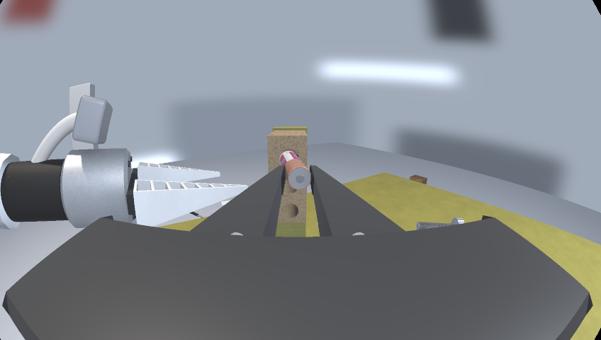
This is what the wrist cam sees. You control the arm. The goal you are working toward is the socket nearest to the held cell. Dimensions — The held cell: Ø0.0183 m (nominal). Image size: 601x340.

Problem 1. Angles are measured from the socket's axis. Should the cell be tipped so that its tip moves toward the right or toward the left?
Its tip should move toward the right.
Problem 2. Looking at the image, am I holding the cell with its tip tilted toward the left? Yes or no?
Yes
